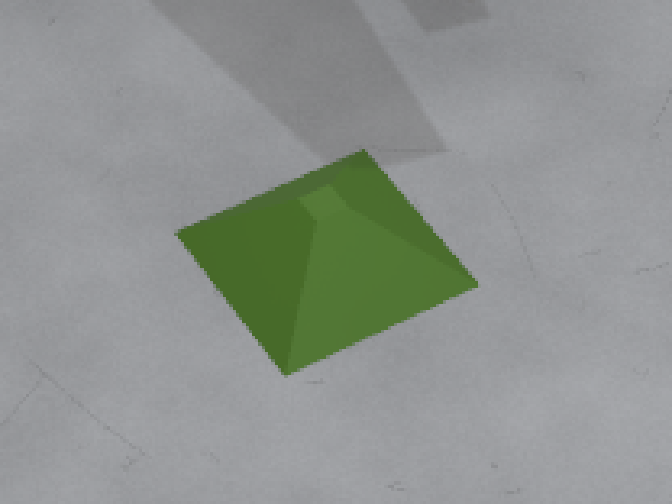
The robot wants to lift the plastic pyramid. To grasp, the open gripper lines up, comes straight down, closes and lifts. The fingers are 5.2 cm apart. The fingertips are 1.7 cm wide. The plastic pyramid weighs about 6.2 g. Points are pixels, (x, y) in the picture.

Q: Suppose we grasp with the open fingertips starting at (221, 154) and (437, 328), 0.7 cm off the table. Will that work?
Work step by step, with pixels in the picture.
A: Way in: clear.
The fingers overlap it by 0.6 cm from their tips.
They meet a corner or a slope.
That's too steep for friction to hold.
Answer: No.
